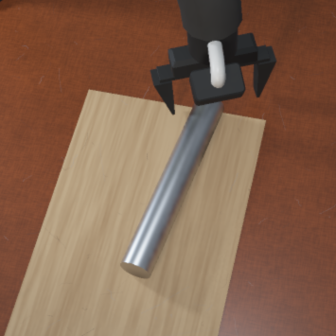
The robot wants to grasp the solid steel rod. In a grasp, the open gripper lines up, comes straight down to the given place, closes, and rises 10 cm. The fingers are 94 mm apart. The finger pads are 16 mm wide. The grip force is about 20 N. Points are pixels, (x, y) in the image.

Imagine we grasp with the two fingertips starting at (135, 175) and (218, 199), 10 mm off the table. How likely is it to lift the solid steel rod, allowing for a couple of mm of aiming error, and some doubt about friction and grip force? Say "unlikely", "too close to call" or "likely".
too close to call
